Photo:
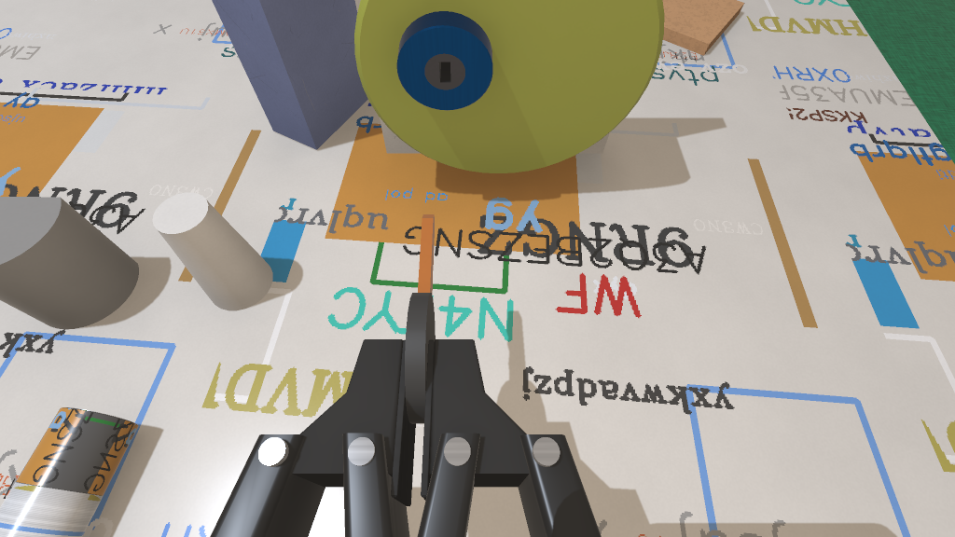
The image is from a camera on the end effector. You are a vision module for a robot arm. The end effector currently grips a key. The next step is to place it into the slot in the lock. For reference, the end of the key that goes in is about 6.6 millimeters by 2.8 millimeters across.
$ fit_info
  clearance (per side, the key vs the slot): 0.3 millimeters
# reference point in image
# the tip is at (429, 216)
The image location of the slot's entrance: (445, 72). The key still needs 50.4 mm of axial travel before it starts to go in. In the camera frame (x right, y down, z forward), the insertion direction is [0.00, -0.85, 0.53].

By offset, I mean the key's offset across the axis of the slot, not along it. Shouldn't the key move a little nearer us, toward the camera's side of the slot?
Yes
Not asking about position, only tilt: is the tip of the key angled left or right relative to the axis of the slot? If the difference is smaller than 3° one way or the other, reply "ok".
ok
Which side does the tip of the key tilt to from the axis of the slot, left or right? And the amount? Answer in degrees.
0°
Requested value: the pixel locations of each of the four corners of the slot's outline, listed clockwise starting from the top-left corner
(438, 61), (450, 61), (451, 82), (440, 82)
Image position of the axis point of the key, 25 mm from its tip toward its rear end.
(424, 302)
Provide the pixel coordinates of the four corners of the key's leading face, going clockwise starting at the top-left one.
(423, 214), (434, 214), (434, 219), (423, 219)
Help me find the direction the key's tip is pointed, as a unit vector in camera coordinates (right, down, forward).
[-0.01, -0.84, 0.54]
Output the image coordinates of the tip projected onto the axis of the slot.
(439, 200)
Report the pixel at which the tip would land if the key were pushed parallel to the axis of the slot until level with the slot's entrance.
(436, 91)
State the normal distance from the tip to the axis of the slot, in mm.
7 mm
